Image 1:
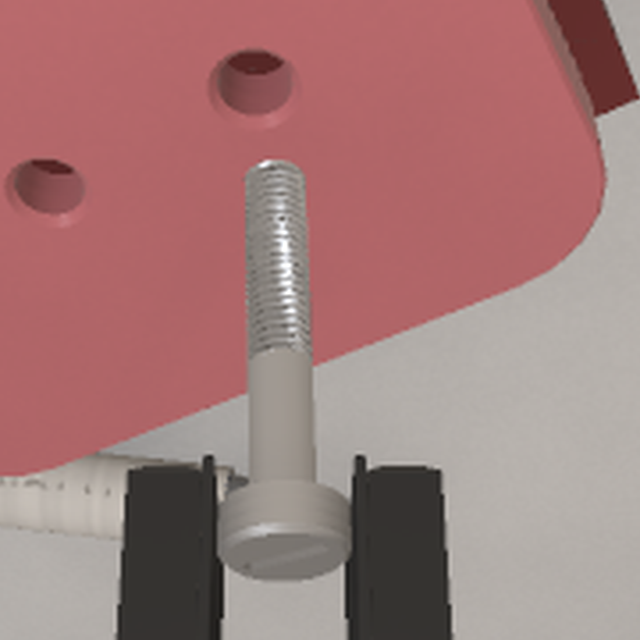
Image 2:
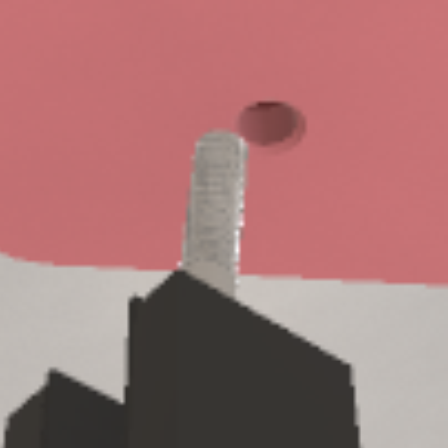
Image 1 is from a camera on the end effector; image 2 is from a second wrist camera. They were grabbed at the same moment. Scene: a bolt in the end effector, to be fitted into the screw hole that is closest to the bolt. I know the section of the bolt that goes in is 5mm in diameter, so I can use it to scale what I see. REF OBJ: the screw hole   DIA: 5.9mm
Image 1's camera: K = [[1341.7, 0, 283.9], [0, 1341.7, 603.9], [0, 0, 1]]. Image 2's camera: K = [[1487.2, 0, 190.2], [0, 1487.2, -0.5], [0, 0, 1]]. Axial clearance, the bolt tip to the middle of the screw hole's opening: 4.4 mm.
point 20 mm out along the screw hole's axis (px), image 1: (251, 273)
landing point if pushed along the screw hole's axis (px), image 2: (217, 116)
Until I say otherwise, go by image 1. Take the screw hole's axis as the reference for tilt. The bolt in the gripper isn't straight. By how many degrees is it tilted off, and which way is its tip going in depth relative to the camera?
10.1°, tip toward the camera
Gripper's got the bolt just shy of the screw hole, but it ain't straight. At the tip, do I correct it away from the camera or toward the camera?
Away
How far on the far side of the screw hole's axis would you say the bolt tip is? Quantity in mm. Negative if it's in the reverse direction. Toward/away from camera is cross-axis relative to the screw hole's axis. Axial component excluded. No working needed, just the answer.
5
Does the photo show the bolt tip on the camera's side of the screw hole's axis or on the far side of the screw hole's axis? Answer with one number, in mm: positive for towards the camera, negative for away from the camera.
-5
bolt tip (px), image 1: (275, 179)
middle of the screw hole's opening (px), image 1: (254, 90)
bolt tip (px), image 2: (221, 149)
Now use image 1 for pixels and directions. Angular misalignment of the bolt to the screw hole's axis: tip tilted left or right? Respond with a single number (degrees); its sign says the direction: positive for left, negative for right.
1.6
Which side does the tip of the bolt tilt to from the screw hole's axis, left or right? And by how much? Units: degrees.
1.6° left
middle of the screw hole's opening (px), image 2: (267, 128)
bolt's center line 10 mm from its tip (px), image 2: (213, 222)
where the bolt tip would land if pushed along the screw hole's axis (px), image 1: (275, 142)
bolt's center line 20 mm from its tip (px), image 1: (280, 397)
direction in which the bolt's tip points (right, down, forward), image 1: [-0.02, -0.93, 0.38]
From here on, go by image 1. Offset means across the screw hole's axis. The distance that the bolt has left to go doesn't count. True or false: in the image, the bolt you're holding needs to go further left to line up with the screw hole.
True
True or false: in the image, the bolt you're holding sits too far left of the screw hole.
False
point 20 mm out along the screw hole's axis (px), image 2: (292, 291)
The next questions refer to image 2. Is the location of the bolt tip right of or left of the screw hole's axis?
left
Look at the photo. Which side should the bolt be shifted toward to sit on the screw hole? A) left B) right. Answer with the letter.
B
